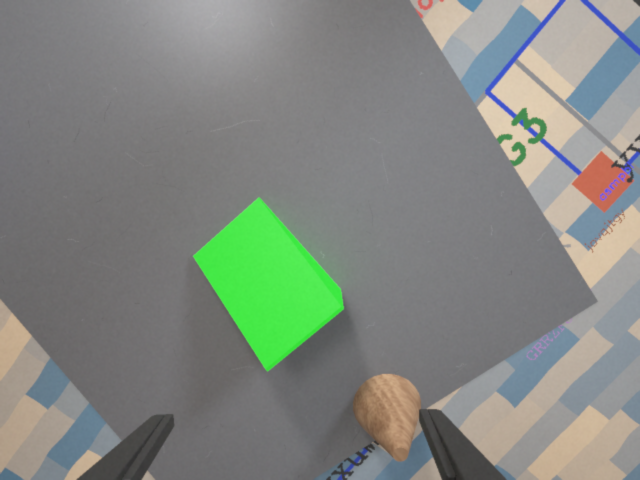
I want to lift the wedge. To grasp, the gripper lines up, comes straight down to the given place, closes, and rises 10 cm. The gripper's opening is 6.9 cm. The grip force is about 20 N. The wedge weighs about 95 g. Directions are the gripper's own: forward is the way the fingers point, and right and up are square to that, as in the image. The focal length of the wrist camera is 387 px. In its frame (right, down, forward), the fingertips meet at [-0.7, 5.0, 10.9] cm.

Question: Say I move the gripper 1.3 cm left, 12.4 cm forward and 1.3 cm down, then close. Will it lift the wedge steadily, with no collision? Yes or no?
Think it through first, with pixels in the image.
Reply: Open fingertips: [233, 314] and [346, 311]
Their height above the table: 2.9 cm
Way in: clear.
The fingers overlap it by 1.1 cm from their tips.
They meet a corner or a slope.
That's too steep for friction to hold.
Answer: No
